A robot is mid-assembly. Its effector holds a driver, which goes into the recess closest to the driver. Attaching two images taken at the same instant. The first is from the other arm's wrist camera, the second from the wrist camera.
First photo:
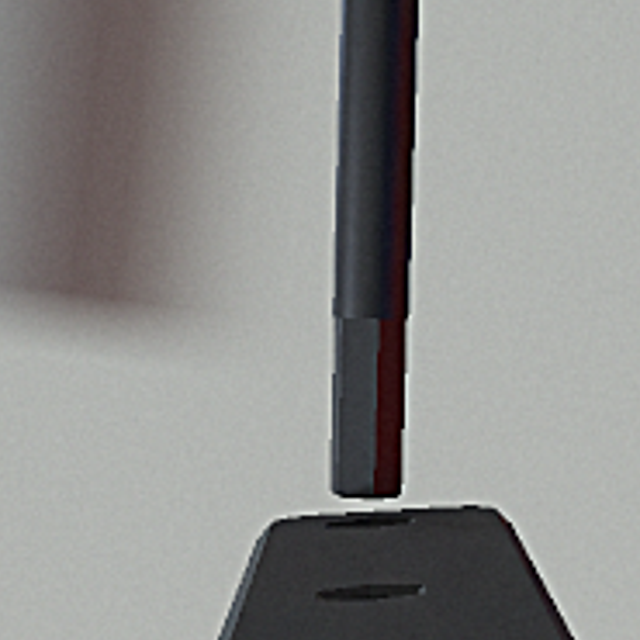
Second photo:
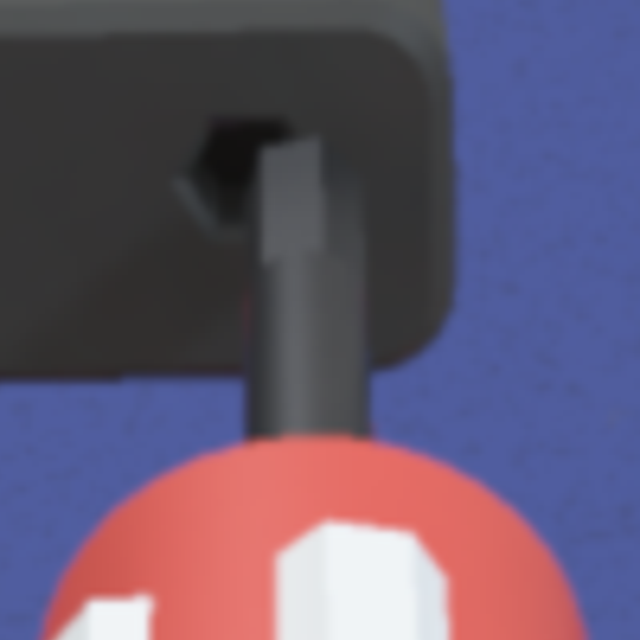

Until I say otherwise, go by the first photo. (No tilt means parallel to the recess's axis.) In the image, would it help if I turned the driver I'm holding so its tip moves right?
Yes
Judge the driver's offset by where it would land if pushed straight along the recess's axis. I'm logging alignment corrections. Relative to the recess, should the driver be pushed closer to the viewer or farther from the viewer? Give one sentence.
It should be pushed closer to the viewer.
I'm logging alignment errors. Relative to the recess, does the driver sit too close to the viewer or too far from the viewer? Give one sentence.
It sits too far from the viewer.
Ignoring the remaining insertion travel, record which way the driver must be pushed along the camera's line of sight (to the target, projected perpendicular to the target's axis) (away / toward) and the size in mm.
Toward, 2.0 mm
